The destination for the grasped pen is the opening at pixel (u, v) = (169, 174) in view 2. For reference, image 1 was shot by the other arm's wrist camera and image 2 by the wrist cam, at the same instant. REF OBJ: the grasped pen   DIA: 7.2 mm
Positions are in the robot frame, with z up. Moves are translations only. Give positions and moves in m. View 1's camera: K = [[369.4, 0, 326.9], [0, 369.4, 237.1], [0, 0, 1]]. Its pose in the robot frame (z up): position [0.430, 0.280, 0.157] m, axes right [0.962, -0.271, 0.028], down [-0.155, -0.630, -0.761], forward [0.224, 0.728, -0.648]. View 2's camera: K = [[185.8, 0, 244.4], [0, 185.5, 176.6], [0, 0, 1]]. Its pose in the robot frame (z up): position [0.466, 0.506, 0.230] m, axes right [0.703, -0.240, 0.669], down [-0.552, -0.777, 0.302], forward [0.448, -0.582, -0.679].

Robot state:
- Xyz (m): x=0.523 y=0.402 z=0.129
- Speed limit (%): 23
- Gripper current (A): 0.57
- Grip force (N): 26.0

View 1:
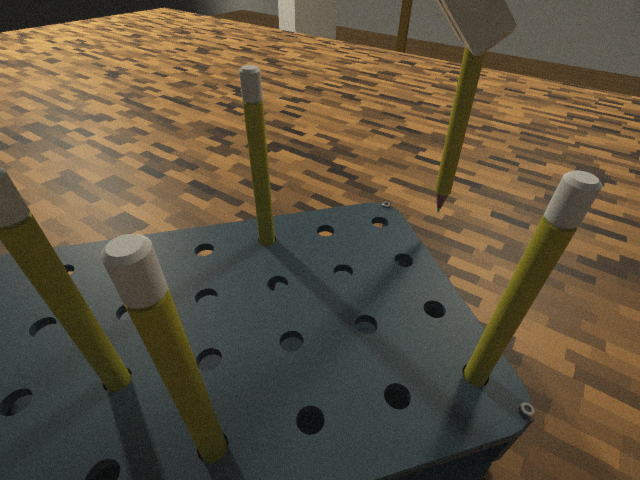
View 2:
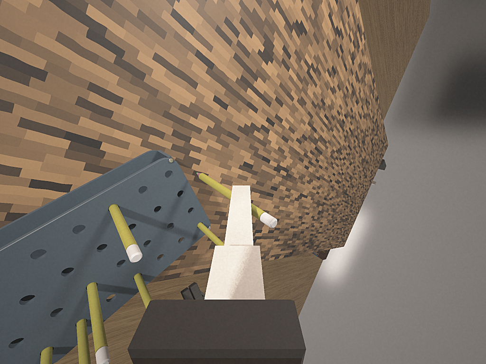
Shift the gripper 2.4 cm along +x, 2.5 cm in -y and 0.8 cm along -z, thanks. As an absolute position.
x=0.547 y=0.377 z=0.121

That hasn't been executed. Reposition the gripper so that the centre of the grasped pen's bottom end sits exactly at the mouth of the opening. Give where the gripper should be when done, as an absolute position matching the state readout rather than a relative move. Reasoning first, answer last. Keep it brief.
Now at x=0.523 y=0.402 z=0.129
Move by x=-0.024 y=0.011 z=-0.010
x: 0.523 - 0.024 = 0.499
y: 0.402 + 0.011 = 0.413
z: 0.129 - 0.010 = 0.119
=> x=0.499 y=0.413 z=0.119
